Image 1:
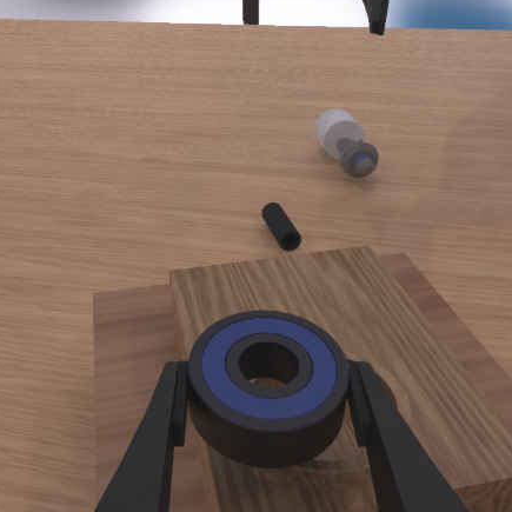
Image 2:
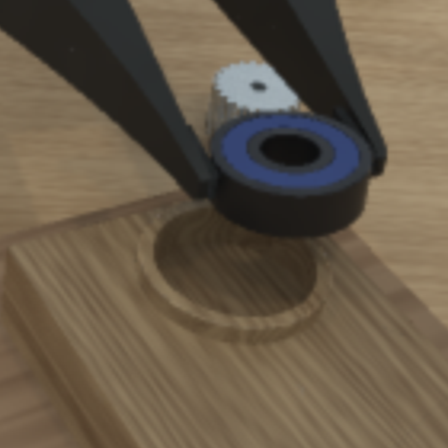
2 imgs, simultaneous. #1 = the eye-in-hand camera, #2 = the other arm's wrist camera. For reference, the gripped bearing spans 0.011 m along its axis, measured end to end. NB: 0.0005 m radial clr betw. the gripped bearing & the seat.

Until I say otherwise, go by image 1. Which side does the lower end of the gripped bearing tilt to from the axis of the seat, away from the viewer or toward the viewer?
away
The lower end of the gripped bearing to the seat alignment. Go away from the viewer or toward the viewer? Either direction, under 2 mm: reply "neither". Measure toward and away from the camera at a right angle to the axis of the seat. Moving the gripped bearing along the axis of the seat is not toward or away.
away
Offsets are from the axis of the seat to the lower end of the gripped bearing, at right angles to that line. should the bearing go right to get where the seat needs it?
yes
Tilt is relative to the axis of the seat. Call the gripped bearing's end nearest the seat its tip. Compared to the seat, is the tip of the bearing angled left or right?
Left.
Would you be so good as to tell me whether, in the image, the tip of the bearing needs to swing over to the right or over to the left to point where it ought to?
It needs to swing 4° over to the right.
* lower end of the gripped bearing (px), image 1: (265, 400)
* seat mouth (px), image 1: (321, 401)
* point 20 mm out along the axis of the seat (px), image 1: (324, 332)
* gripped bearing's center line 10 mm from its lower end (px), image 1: (268, 367)
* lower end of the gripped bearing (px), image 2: (285, 192)
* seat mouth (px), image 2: (235, 259)
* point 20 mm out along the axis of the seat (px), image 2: (251, 186)
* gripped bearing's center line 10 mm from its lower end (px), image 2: (289, 153)
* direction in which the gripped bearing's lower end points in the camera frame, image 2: [0.01, 0.84, 0.54]
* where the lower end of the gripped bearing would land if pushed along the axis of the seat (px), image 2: (277, 224)
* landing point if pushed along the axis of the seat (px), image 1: (266, 432)
